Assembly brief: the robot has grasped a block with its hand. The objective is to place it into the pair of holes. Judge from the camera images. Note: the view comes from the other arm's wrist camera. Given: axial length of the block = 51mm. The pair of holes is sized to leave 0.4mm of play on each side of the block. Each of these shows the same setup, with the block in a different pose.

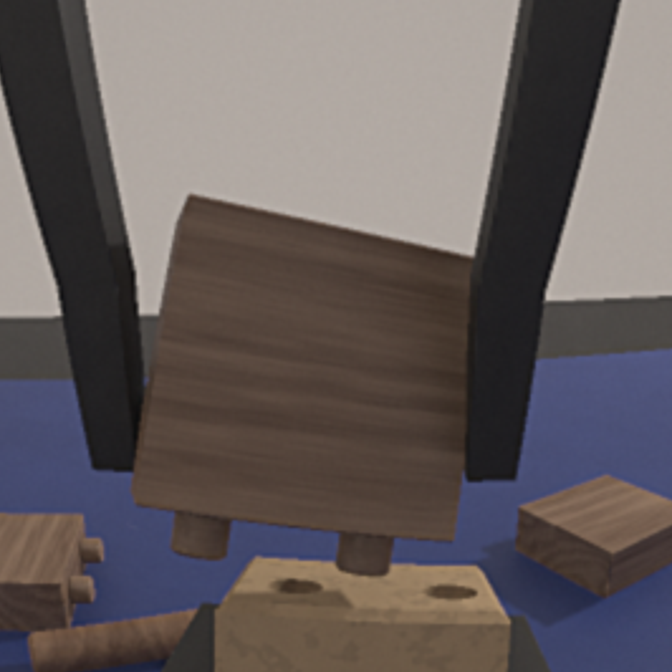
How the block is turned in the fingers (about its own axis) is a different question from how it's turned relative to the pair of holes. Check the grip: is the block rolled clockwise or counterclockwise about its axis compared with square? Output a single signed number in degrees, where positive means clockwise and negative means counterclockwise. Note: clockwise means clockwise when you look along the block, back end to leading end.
-20
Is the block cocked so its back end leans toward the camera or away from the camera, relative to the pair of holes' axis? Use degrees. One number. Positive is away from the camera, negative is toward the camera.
5
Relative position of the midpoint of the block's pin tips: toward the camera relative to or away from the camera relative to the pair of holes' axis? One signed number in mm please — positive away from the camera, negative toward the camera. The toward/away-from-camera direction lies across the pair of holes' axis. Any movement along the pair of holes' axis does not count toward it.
-11
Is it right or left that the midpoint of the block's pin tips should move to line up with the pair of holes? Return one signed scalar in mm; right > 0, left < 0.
15
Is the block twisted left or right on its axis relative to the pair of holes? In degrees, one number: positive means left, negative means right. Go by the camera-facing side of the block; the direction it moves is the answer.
-19

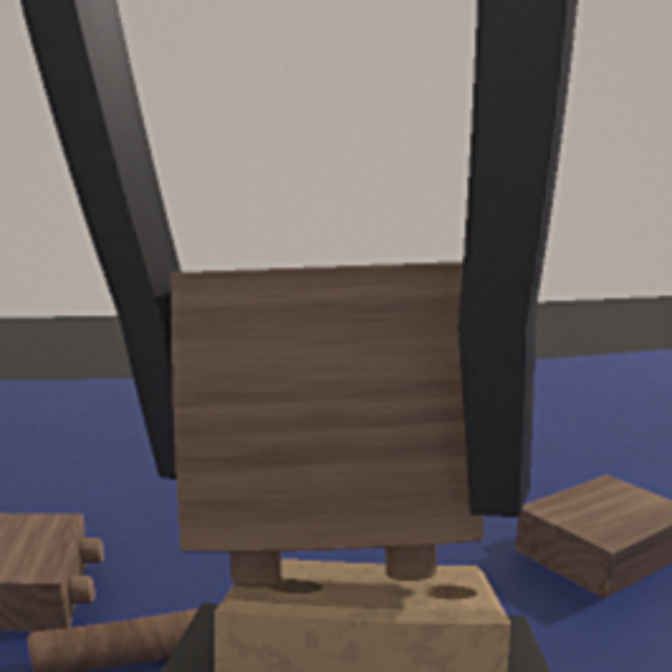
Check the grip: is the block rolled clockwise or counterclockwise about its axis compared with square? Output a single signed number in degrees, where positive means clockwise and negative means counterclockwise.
-25
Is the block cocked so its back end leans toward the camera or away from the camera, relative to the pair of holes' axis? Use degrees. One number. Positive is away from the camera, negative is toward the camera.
1
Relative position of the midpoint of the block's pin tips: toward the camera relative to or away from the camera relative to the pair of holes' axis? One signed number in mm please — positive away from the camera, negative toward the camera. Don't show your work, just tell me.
0
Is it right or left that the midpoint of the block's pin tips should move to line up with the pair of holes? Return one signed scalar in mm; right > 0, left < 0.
7
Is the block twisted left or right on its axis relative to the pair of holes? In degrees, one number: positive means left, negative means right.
-3

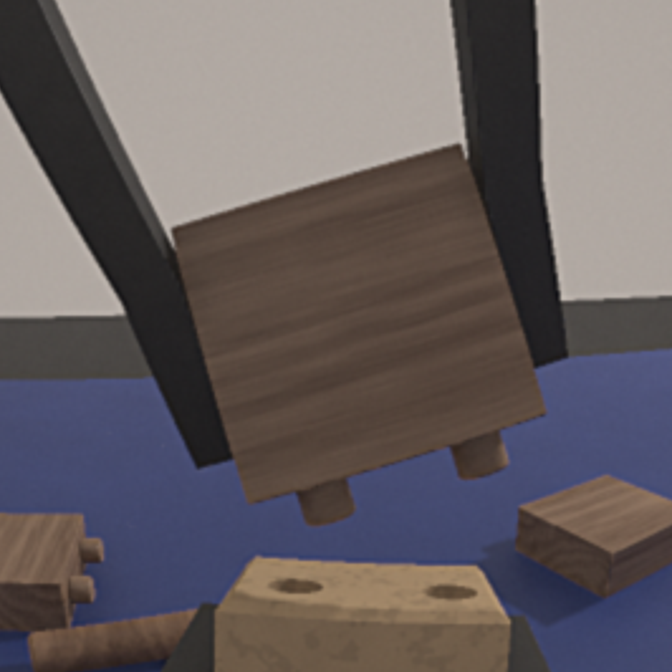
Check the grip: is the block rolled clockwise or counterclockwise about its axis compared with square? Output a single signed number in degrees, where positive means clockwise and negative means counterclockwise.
0
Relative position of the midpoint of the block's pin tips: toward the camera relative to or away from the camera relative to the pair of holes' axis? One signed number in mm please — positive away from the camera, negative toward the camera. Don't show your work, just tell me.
-2
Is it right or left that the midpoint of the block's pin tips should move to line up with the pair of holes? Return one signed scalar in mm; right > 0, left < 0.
-5
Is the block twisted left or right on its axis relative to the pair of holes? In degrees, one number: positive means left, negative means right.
-1

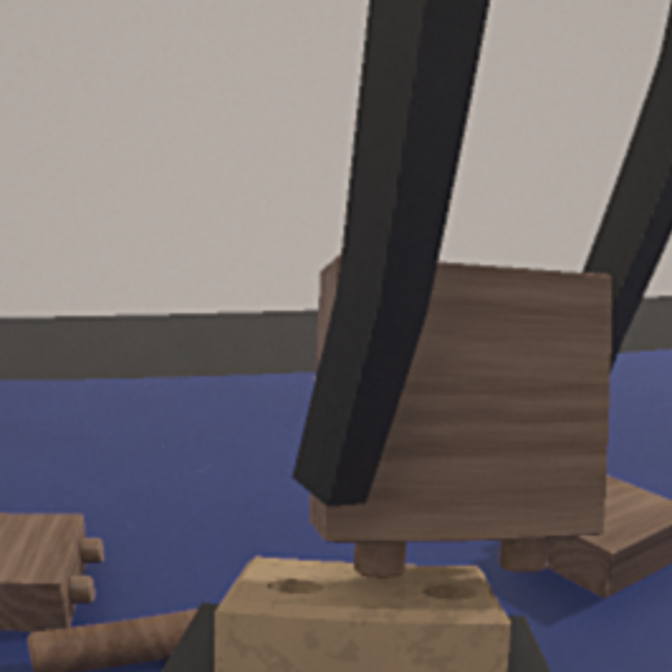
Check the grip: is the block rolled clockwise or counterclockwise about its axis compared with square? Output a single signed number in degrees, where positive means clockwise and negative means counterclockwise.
31
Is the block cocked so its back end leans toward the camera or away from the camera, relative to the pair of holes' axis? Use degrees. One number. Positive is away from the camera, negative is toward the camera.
1
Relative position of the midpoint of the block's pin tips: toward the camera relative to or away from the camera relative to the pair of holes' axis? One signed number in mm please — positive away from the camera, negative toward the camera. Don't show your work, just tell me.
4
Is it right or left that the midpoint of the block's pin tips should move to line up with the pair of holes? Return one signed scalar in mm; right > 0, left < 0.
-13
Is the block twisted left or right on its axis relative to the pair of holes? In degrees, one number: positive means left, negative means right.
-13

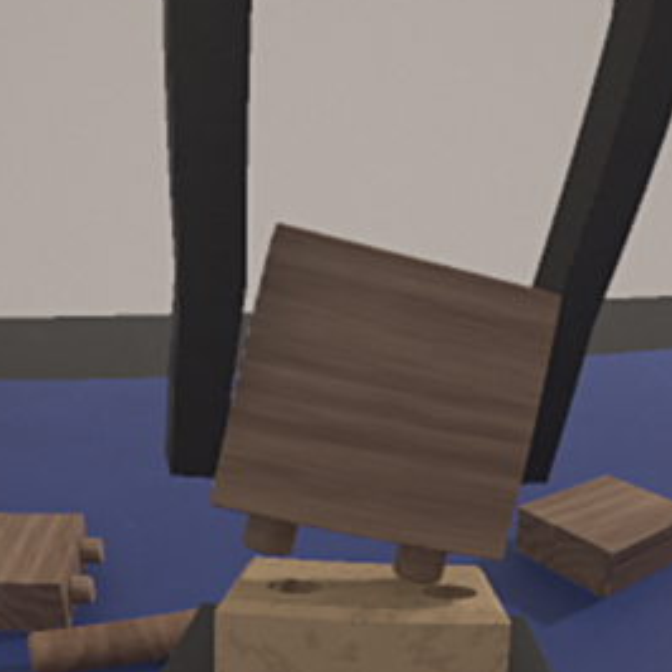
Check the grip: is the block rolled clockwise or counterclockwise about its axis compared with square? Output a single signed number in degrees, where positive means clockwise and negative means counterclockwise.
12
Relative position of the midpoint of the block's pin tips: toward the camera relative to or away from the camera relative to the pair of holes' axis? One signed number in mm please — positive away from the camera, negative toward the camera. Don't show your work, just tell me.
0
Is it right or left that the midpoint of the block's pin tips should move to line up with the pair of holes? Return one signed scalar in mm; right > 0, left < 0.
5
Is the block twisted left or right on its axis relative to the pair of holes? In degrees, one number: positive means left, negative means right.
-10

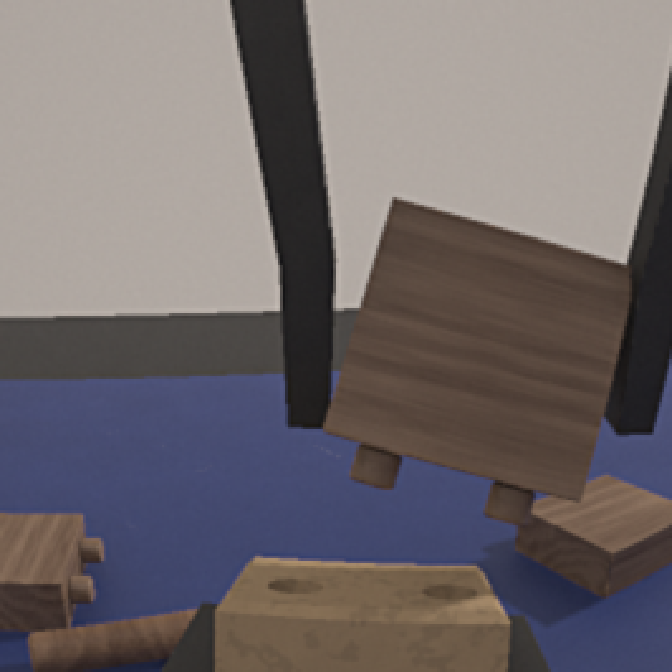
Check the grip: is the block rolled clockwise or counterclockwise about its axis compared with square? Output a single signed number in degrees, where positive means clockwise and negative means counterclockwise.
2
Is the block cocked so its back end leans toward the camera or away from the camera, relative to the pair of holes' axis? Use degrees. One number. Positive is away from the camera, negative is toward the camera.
6
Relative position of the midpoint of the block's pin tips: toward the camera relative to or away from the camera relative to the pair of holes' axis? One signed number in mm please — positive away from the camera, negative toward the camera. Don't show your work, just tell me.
16
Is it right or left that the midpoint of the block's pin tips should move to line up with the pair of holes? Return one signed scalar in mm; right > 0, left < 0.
-11
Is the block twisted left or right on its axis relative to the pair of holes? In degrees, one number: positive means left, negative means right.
0

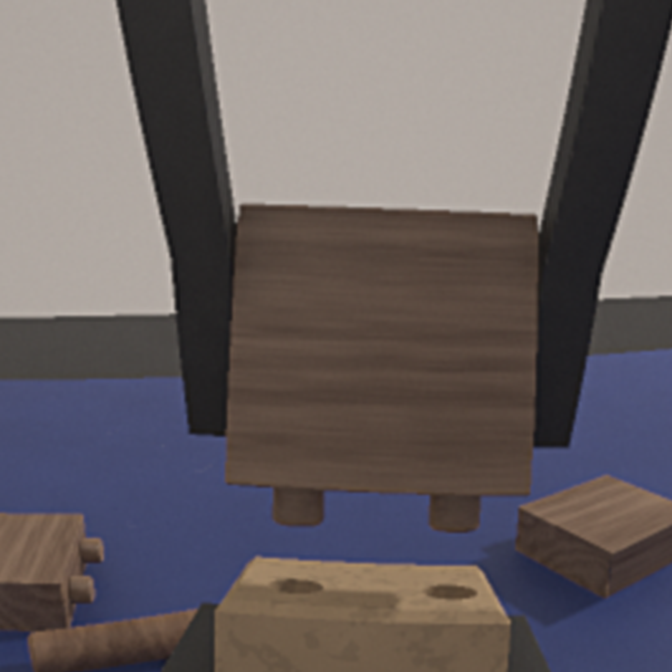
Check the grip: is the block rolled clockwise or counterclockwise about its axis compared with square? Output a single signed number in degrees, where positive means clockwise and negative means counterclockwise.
0
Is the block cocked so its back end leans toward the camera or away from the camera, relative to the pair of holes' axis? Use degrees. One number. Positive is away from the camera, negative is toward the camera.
0
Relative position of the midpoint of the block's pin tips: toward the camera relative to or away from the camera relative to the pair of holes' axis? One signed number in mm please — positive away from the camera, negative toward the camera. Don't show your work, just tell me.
0
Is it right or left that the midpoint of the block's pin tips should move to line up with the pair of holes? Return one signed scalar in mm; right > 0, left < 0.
0
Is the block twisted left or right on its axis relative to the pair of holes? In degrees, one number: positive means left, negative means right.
0

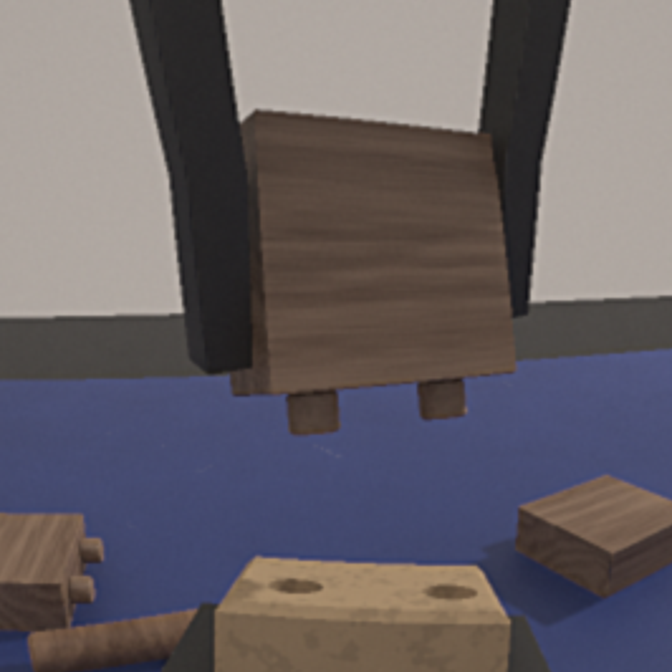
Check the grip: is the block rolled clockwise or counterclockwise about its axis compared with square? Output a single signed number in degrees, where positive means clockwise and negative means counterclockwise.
0
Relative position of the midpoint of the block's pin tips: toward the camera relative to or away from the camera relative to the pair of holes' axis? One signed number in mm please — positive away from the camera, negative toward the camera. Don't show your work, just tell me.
6
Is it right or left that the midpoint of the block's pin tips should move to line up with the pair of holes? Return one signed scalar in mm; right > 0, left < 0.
0
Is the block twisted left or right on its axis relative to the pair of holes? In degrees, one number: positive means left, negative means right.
-31
